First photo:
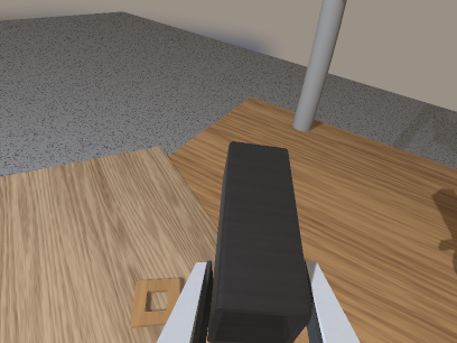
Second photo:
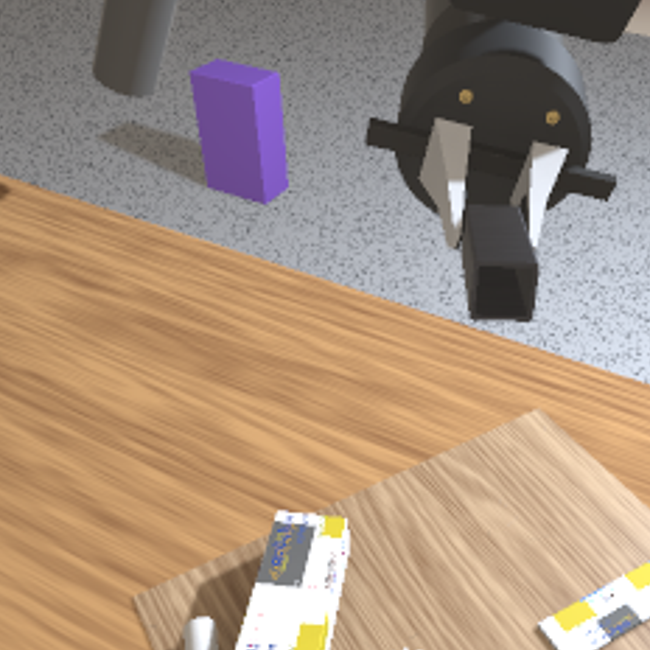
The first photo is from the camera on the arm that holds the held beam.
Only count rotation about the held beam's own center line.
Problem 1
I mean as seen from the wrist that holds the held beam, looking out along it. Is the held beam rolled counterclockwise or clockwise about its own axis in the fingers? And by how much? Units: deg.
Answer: 11.4 degrees clockwise
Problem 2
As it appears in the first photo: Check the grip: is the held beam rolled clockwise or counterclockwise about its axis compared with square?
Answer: clockwise
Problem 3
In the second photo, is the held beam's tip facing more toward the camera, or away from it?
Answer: toward
